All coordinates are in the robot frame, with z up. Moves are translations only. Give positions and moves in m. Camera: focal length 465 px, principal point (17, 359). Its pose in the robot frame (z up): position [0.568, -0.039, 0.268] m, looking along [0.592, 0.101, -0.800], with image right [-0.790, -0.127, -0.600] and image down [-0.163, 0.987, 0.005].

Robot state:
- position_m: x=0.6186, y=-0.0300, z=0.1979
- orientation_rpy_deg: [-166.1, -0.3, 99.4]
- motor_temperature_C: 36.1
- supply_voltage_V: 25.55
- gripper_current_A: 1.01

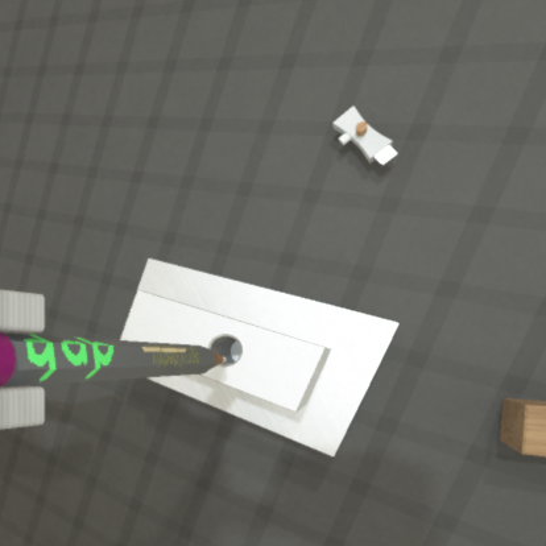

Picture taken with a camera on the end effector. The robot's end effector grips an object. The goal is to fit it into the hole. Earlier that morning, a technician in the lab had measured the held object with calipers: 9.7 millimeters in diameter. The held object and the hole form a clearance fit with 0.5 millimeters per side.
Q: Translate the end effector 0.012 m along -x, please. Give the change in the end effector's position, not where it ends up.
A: x=-0.0120, y=0.0000, z=0.0000
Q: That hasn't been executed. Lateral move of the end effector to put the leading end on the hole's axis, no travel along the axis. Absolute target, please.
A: x=0.6193, y=-0.0333, z=0.1979
